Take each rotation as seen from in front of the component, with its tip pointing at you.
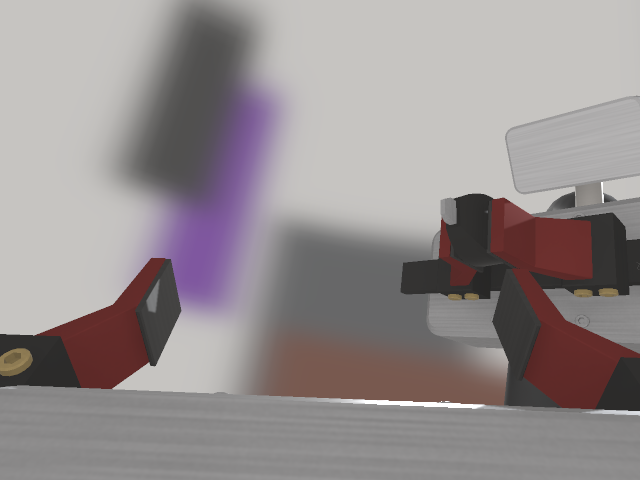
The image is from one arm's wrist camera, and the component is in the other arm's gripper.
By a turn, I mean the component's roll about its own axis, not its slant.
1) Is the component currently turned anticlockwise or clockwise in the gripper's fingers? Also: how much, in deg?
Anticlockwise, 5°
